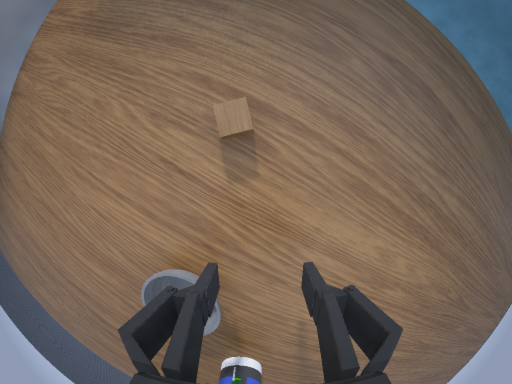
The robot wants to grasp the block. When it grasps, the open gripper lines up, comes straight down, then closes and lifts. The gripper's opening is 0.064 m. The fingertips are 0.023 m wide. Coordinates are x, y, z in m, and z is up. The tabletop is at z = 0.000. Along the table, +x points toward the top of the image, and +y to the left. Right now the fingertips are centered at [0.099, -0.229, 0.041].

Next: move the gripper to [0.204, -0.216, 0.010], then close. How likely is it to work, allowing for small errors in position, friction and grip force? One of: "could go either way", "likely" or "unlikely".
likely

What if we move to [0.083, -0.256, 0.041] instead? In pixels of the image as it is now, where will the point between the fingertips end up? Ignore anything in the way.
[294, 292]

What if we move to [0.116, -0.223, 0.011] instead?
[253, 241]
